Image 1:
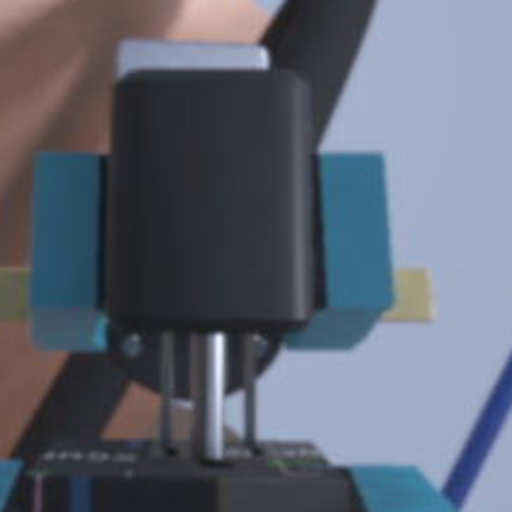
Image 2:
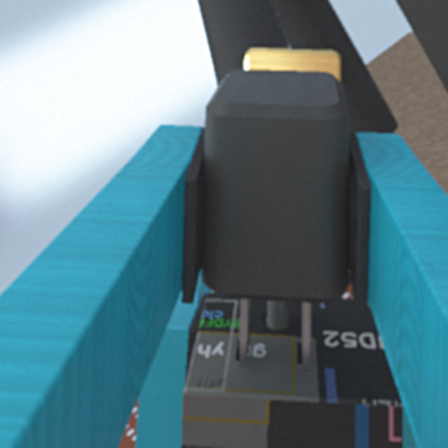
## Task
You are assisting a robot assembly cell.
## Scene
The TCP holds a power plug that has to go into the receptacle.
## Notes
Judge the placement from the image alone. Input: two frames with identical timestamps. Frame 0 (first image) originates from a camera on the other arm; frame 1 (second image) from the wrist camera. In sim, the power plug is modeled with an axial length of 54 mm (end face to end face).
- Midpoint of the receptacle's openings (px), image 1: [215, 457]
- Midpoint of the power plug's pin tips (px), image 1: [207, 453]
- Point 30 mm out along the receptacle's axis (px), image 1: [214, 245]
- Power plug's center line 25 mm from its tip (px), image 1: [208, 278]
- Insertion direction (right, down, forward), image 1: [-0.01, 0.97, -0.23]
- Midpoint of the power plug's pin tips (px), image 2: [276, 343]
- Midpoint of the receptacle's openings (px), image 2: [272, 335]
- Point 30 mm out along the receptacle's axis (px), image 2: [274, 193]
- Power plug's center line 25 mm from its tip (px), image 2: [277, 221]
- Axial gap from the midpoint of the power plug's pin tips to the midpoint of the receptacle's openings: 0 mm
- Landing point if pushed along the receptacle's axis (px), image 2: [276, 344]
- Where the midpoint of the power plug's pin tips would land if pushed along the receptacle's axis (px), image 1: [207, 454]

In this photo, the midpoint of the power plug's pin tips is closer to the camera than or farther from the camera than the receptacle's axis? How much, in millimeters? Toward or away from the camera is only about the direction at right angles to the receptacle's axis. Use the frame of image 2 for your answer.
3 mm closer

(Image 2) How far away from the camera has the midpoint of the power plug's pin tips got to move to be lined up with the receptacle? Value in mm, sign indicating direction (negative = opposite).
3

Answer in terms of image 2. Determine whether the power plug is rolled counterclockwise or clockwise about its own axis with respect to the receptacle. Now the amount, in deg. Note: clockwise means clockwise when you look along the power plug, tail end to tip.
1° clockwise

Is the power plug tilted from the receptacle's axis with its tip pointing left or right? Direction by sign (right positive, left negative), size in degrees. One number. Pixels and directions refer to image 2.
0
